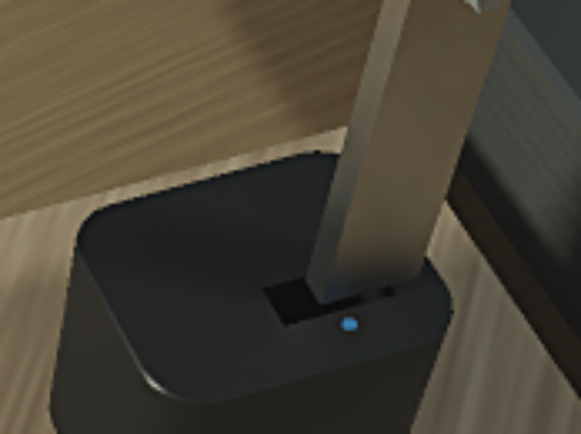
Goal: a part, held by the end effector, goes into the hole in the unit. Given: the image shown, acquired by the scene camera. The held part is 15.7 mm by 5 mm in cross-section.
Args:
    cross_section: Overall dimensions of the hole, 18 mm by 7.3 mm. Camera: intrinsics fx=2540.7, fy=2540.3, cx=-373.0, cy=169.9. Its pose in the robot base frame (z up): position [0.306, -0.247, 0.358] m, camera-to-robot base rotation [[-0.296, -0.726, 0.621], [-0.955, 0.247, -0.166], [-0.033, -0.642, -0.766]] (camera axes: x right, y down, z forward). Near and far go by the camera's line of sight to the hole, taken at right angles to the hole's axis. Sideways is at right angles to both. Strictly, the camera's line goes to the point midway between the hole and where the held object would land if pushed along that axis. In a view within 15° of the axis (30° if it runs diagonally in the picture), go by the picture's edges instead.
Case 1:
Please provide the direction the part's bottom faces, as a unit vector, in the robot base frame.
[0.00, 0.00, -1.00]
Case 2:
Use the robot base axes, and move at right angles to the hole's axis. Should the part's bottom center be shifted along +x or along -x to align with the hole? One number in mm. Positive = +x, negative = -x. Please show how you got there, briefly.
Move right ≈ -3.9 mm, along [-0.64, -0.77, 0.00]
Move to the far side ≈ -2.5 mm, along [0.77, -0.64, 0.00]
x: -3.9 × -0.64 + -2.5 × 0.77 = 0.6 mm
So: 0.6
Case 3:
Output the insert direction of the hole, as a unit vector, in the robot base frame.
[0.00, 0.00, -1.00]
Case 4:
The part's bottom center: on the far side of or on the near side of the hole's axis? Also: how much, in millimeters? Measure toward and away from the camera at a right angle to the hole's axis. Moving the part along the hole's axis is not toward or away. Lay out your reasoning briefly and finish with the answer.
Bottom at (361,279), hole at (328,291)
Gap along the axis ≈ 1.8 mm
Pushed straight in, it lands at (358,286)
Its miss has a component of 13.1 px to the far side
Scale that way ≈ 5.26 px/mm
Offset = 13.1 / 5.26 = 2.5 mm
So: Far side, 2.5 mm
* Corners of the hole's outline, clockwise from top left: (261,288), (372,257), (396,295), (284,326)
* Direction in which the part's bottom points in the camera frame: [0.03, 0.64, 0.77]
